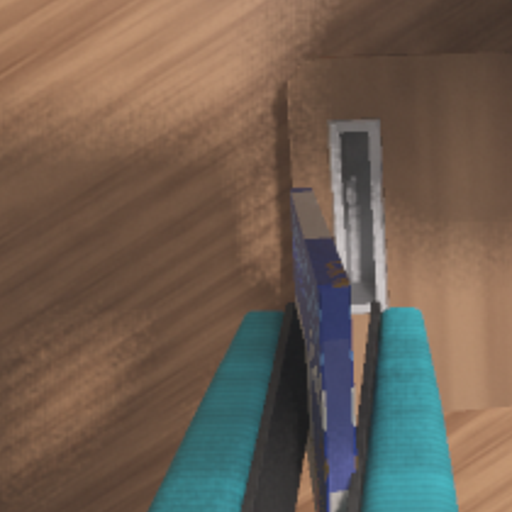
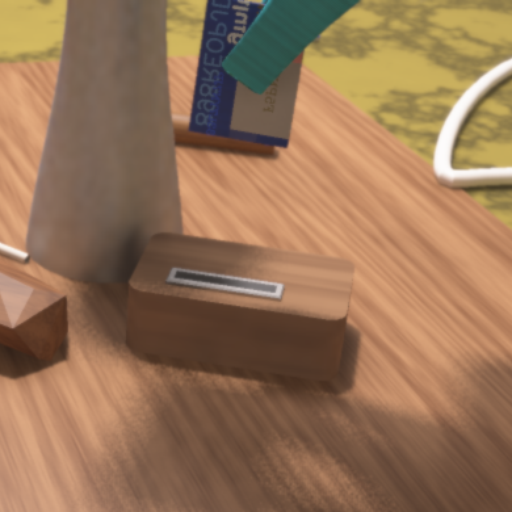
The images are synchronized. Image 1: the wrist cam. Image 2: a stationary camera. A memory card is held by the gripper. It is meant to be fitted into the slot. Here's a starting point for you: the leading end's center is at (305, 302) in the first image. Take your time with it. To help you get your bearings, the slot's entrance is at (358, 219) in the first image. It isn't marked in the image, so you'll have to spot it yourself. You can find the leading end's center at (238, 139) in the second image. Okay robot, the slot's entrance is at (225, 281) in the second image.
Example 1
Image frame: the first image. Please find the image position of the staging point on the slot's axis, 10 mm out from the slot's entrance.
(355, 234)
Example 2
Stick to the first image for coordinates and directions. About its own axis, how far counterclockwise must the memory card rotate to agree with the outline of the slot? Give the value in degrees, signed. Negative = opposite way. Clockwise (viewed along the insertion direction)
1
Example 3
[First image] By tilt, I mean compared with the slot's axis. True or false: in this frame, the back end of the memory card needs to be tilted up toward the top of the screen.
True
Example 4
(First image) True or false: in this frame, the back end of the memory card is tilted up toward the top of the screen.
False
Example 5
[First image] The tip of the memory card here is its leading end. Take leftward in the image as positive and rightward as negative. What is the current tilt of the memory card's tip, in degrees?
10°
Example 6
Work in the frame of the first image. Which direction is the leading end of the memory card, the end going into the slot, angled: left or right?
left
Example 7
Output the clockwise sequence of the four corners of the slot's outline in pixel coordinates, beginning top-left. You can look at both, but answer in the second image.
(176, 270), (277, 285), (275, 293), (173, 277)
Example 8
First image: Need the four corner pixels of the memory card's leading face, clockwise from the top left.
(289, 188), (311, 186), (321, 411), (300, 414)
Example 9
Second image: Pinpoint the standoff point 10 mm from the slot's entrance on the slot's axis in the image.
(229, 246)
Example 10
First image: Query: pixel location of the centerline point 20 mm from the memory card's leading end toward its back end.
(324, 384)
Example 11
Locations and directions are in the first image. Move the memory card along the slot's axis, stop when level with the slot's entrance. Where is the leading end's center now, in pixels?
(332, 220)
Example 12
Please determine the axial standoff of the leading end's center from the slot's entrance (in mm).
40
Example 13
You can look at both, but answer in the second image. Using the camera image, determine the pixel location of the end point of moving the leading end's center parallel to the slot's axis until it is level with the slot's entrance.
(223, 288)
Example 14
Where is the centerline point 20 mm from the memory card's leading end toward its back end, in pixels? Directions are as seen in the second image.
(251, 55)
